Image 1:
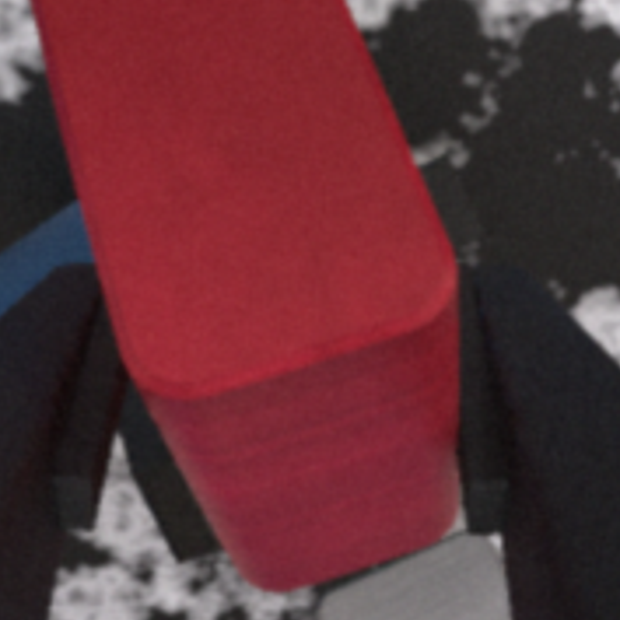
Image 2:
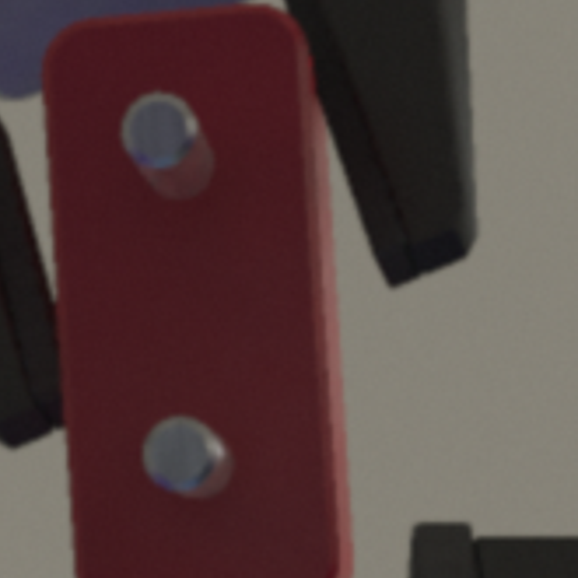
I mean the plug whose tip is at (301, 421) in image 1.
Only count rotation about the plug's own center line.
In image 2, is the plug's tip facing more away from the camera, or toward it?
toward
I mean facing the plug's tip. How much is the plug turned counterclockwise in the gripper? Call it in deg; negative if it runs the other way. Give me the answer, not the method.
-18.2
